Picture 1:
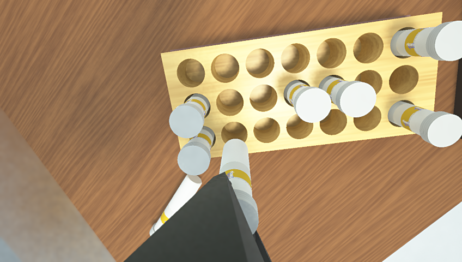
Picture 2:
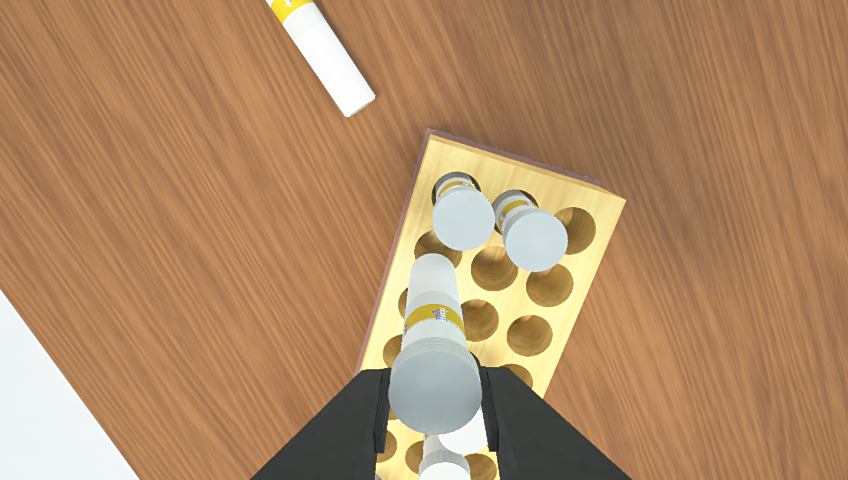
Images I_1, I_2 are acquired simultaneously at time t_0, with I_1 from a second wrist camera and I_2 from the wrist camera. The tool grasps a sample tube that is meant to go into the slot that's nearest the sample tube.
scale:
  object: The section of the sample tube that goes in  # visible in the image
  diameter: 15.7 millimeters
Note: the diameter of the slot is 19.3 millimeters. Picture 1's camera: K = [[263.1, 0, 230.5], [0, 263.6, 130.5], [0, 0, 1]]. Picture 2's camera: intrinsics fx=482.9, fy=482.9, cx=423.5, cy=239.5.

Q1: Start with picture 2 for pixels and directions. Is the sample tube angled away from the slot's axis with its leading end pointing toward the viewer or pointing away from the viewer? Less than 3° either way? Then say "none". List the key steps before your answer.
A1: Leading end at [432, 274]
50 mm back along its center line: [434, 342]
If it were straight, that would be at [434, 342]
The difference has a component of 0.0 px away from the viewer
At about 3.7 px/mm, that's 0.0 / 3.7 = 0.0 mm
Its rear end leans asin(0.0 / 50) = 0° that way
Answer: none
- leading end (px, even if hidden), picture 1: [235, 150]
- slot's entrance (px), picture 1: [234, 134]
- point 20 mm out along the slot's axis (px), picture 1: [233, 144]
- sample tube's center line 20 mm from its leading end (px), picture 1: [235, 163]
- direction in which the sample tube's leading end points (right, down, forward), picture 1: [0.03, -0.30, 0.95]
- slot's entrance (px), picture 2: [438, 252]
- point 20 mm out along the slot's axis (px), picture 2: [439, 269]
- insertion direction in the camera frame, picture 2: [0.01, -0.27, 0.96]
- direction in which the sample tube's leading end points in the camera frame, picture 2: [0.01, -0.27, 0.96]
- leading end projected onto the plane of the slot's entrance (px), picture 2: [432, 252]
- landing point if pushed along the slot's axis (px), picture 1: [235, 137]
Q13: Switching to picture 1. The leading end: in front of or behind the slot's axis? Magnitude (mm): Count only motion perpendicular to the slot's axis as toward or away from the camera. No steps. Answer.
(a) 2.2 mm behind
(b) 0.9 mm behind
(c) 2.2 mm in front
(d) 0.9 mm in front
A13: a
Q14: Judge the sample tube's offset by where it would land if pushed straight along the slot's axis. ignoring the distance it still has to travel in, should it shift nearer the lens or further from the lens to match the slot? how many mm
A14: nearer the lens, 2.2 mm
